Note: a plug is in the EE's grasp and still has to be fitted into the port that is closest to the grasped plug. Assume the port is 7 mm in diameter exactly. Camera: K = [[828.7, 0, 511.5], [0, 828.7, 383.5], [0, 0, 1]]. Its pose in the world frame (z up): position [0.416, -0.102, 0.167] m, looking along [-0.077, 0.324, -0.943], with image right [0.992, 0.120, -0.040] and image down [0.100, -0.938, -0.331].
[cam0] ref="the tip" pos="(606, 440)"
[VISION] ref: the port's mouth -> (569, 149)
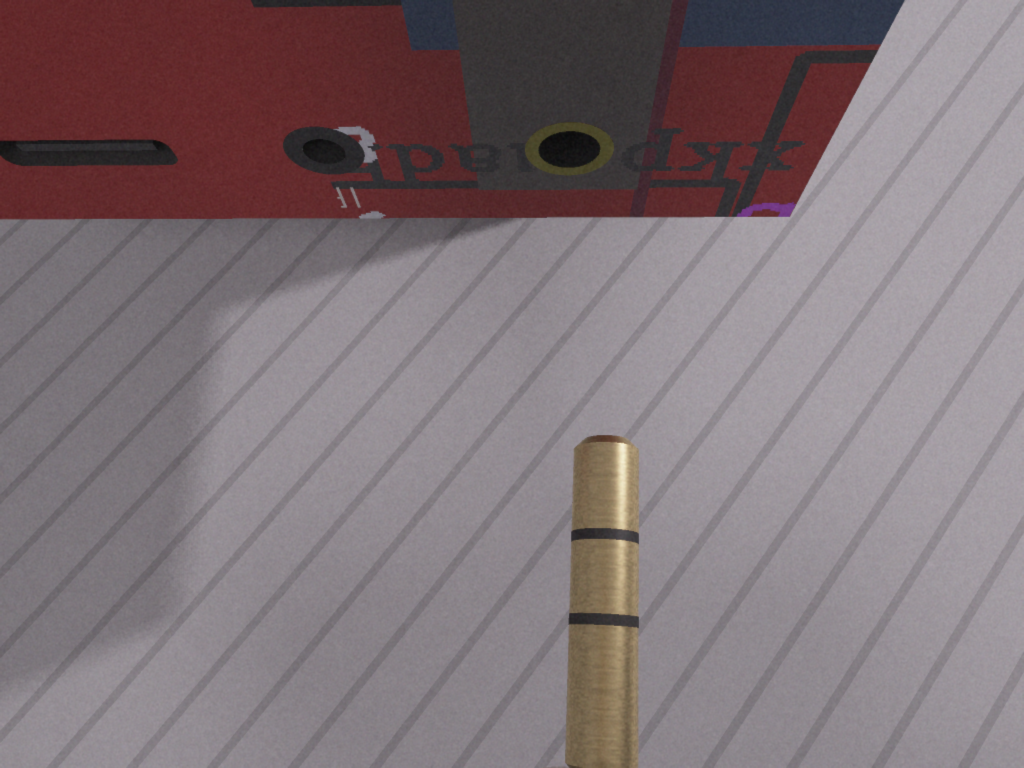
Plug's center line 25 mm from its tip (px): (602, 714)
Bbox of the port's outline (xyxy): [538, 130, 600, 167]
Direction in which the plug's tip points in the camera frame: [0.05, -0.95, 0.31]
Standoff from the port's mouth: 34 mm
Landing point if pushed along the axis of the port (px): (601, 145)

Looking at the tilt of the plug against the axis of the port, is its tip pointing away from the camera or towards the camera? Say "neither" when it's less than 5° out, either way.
neither

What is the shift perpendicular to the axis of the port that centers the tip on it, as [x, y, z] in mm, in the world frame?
[-3.5, -0.4, -0.8]

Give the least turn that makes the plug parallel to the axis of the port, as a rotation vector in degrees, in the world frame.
[-1, 0, 2]

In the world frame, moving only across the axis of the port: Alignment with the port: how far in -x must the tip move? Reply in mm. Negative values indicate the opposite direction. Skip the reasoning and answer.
+4

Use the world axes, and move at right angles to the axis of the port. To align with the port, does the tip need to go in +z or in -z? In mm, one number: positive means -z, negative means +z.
+1

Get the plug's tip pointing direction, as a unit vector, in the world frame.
[-0.07, 1.00, 0.02]

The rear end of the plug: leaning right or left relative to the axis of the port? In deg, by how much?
Left, 2°
